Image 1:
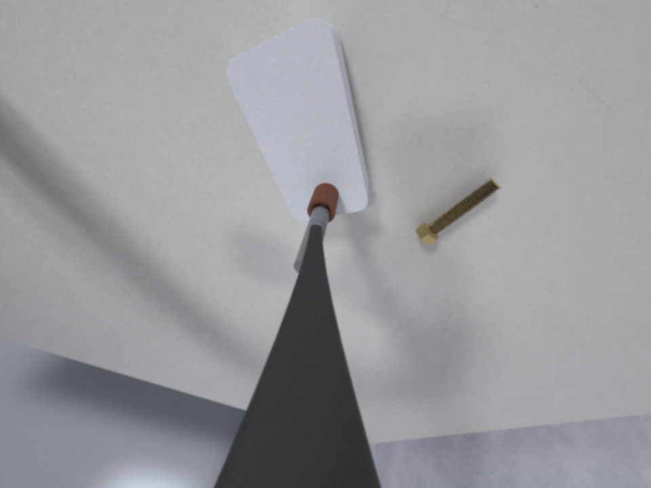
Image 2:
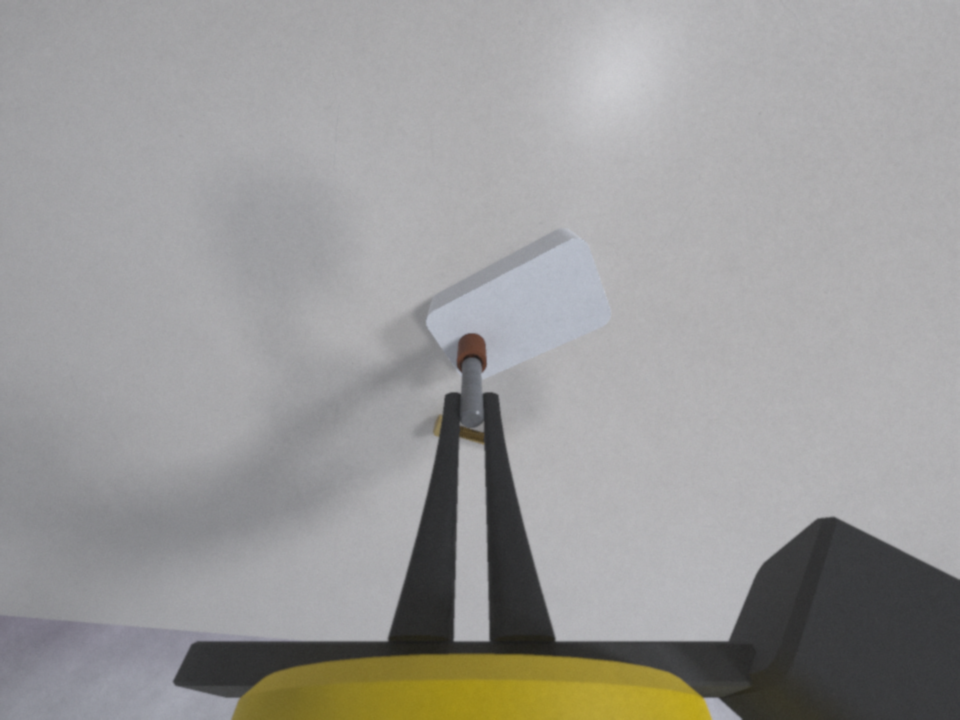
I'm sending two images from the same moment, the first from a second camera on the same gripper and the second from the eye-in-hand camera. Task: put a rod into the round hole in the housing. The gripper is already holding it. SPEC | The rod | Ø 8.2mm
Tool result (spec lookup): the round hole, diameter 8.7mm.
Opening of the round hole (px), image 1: (321, 212)
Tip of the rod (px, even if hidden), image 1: (320, 213)
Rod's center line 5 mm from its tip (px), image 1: (319, 219)
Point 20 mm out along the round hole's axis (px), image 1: (313, 239)
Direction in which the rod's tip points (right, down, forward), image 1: [0.17, -0.66, 0.73]
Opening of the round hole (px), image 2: (471, 363)
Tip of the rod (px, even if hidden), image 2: (471, 365)
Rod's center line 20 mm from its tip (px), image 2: (471, 393)
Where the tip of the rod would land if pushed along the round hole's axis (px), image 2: (471, 363)
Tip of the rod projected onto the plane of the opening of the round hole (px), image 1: (321, 212)

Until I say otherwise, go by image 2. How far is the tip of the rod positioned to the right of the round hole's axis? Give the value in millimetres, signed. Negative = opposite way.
0

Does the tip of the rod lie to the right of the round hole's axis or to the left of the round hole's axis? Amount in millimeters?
0 mm
